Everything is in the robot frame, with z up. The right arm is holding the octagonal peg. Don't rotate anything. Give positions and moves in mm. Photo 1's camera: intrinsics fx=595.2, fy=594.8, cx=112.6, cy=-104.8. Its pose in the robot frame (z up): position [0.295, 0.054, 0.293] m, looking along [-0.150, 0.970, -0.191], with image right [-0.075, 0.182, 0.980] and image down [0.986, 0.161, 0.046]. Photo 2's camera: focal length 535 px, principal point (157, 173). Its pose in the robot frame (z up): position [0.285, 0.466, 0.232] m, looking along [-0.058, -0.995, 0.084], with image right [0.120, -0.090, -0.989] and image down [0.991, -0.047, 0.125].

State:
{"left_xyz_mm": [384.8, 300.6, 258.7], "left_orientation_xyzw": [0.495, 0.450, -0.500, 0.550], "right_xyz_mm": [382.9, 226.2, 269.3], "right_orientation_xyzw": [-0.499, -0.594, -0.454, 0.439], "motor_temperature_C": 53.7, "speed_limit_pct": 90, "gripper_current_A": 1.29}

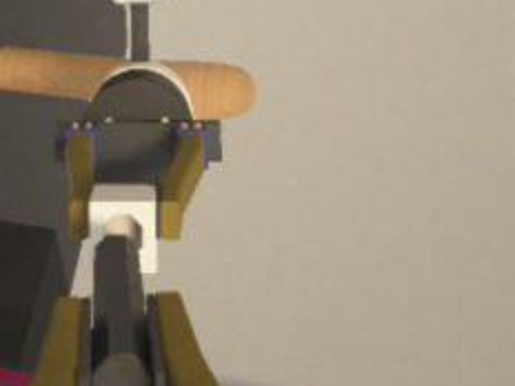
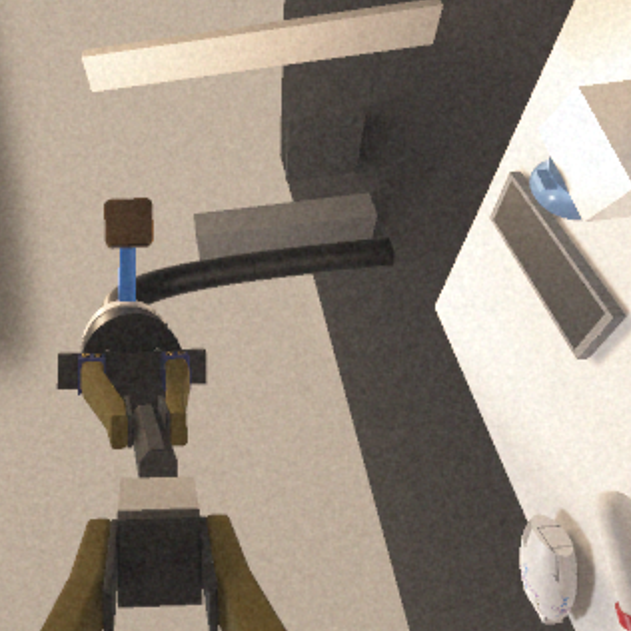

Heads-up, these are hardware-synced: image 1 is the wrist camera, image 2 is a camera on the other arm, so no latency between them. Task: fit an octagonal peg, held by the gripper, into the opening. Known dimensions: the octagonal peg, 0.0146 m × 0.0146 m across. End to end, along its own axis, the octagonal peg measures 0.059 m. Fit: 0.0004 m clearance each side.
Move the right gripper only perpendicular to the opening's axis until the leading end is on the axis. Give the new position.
[385.8, 226.3, 270.0]
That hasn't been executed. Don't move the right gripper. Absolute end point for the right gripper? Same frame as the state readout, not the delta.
[382.9, 226.2, 269.3]
